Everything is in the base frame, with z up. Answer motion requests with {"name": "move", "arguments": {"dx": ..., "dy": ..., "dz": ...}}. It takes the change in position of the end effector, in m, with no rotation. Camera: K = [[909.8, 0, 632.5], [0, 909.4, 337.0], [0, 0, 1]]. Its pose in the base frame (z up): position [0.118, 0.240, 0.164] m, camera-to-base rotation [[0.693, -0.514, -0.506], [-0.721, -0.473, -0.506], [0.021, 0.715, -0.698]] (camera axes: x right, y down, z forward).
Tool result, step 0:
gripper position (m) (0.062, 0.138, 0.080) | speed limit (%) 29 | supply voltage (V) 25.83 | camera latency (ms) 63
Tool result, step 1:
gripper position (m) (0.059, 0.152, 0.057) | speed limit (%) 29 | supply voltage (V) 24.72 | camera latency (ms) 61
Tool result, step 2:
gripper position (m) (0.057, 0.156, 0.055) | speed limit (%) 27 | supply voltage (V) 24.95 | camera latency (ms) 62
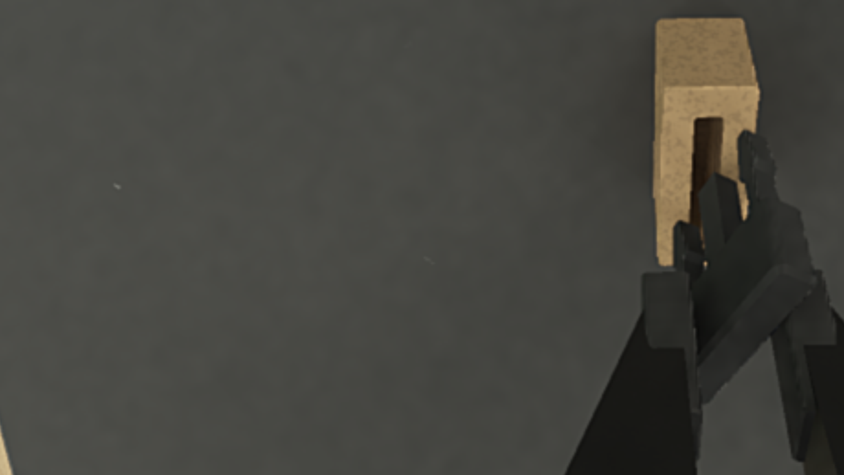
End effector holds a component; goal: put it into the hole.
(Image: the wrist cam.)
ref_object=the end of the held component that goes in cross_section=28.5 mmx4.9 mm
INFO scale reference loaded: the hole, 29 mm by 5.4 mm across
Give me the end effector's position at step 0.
(0.062, 0.138, 0.080)
